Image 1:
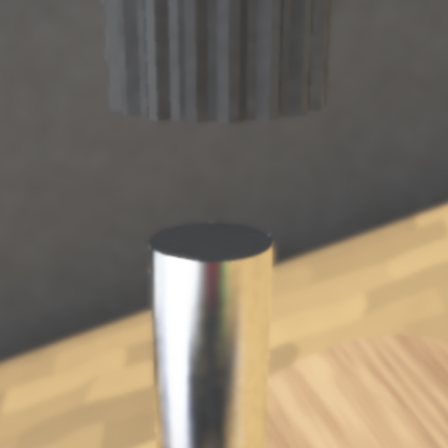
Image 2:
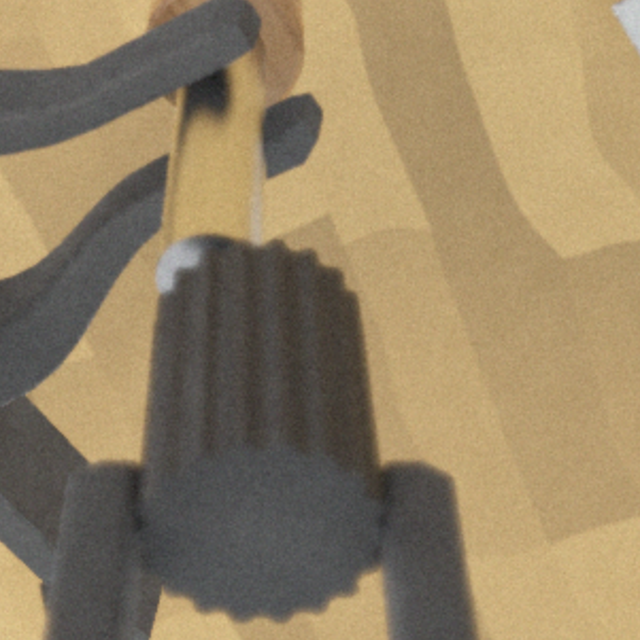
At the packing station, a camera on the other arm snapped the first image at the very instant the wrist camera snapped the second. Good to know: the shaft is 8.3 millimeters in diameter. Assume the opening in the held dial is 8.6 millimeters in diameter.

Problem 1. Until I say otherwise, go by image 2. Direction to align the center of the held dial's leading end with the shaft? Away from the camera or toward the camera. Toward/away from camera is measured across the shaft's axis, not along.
Away
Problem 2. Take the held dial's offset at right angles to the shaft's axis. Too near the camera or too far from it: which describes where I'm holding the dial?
Too near the camera.
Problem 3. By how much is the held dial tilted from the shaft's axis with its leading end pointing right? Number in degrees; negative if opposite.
-1
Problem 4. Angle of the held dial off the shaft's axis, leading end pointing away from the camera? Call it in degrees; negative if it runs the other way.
+1
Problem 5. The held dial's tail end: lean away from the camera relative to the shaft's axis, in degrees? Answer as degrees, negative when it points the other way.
-1
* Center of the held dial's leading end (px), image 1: [217, 103]
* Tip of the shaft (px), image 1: [211, 241]
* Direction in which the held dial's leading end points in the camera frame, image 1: [0.00, 0.90, 0.43]
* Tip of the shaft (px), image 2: [211, 278]
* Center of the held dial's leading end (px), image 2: [258, 325]
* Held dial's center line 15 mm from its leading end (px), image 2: [260, 472]
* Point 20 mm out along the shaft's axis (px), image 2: [200, 460]
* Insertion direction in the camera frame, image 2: [0.00, -0.59, 0.81]
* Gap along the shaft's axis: 8.2 mm
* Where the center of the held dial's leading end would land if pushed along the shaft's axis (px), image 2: [258, 259]
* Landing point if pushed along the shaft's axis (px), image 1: [216, 222]
